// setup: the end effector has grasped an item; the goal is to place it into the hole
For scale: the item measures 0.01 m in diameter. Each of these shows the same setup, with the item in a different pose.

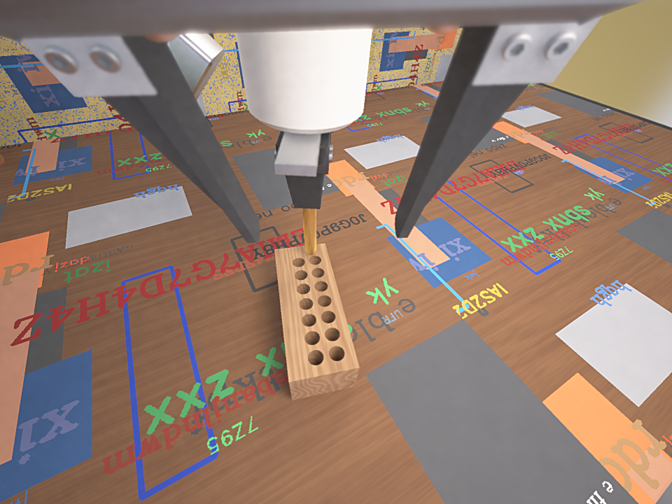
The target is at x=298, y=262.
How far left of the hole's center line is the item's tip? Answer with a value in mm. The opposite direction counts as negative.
-10.1
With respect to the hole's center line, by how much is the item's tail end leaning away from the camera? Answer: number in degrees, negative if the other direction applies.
0
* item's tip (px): x=310, y=253
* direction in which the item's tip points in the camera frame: [-0.05, 0.69, 0.72]

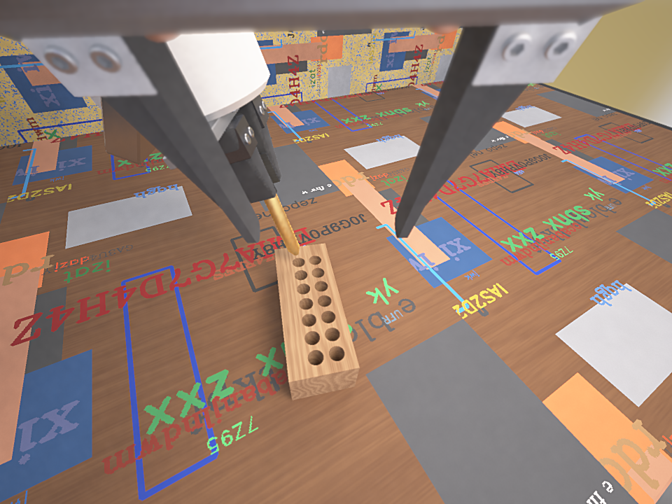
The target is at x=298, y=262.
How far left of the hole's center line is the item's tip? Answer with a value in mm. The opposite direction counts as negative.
+1.3
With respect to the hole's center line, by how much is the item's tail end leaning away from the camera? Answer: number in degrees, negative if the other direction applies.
+12
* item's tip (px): x=296, y=254
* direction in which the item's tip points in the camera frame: [0.27, 0.77, 0.58]

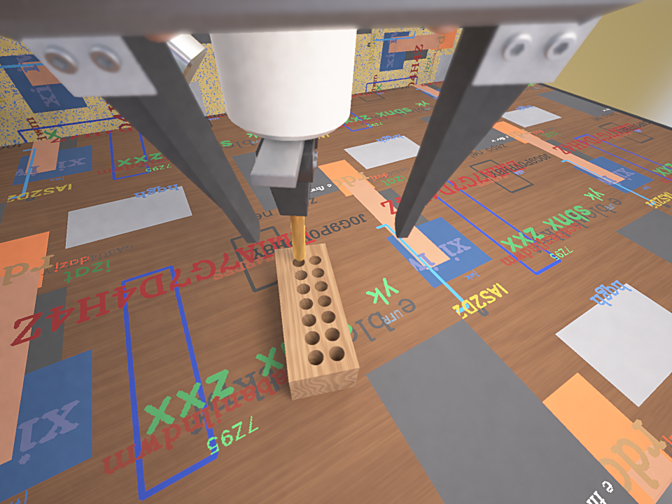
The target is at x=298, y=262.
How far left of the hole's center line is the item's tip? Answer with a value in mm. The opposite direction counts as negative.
-1.1
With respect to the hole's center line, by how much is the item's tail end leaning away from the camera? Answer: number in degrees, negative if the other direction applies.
-1
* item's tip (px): x=299, y=260
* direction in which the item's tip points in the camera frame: [-0.05, 0.68, 0.73]

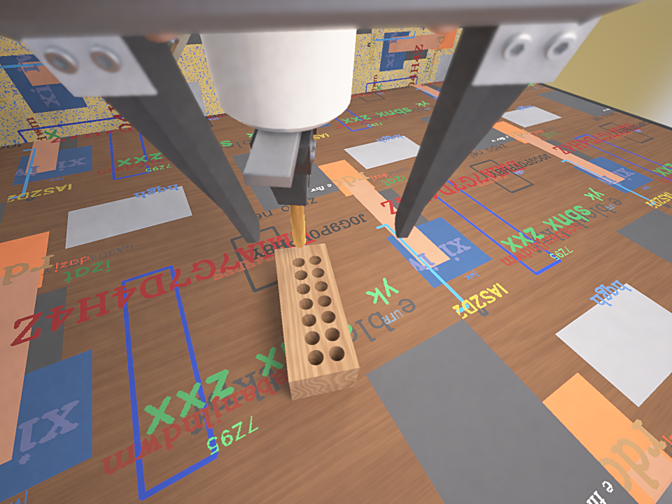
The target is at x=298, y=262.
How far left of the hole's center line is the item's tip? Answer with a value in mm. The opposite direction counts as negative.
-1.9
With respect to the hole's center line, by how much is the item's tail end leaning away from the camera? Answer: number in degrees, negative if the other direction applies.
-7
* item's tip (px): x=300, y=246
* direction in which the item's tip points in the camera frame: [-0.04, 0.60, 0.80]

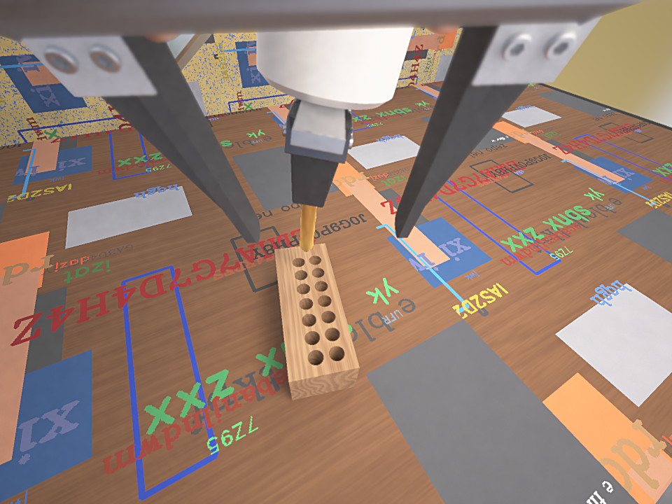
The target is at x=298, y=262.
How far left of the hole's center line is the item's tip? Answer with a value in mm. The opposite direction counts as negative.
-6.2
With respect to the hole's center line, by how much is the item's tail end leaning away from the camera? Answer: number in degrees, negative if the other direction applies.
-7
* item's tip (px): x=305, y=249
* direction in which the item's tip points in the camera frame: [-0.13, 0.61, 0.78]
